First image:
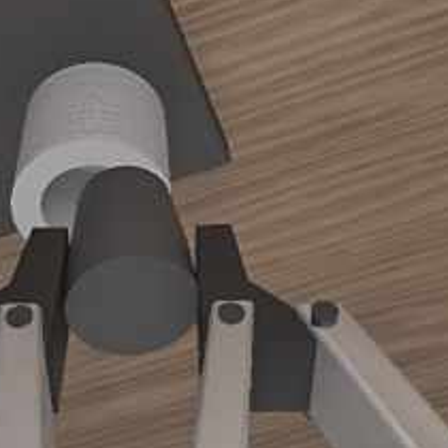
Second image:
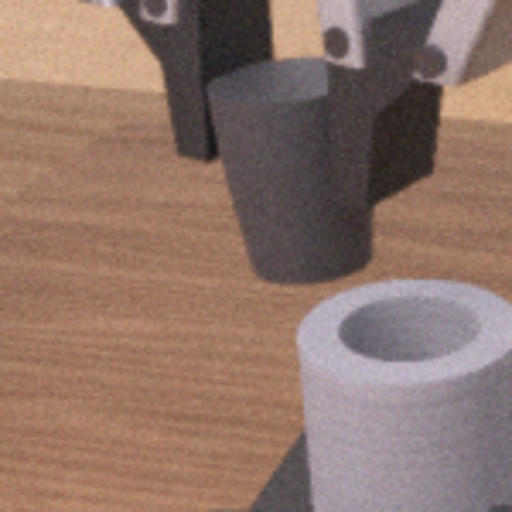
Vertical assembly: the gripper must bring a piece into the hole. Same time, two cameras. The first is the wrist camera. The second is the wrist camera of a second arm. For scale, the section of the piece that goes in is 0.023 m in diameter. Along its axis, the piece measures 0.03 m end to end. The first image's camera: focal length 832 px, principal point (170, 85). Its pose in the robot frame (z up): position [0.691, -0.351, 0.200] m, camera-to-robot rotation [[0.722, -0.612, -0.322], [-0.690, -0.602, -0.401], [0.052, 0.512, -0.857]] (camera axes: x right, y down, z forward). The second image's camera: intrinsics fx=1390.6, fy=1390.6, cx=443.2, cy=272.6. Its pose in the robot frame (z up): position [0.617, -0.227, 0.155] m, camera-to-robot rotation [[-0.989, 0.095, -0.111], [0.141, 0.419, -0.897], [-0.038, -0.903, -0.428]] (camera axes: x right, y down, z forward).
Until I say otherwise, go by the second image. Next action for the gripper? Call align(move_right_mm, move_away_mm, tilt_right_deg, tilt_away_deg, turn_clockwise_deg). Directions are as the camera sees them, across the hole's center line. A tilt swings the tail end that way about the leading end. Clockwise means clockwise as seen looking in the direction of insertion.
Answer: align(14.8, 5.3, 3, -2, 0)
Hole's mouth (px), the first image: (91, 206)
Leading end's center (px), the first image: (124, 203)
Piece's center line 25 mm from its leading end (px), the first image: (132, 288)
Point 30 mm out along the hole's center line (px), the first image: (87, 301)
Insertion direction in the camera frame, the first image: [-0.05, -0.51, 0.86]
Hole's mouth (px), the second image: (409, 327)
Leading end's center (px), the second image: (312, 259)
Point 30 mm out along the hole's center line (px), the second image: (399, 159)
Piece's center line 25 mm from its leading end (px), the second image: (292, 108)
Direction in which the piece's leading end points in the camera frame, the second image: [0.09, 0.91, 0.40]
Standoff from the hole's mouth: 16.1 mm
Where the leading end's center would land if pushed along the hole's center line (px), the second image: (320, 349)
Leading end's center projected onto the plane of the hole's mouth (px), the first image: (124, 158)
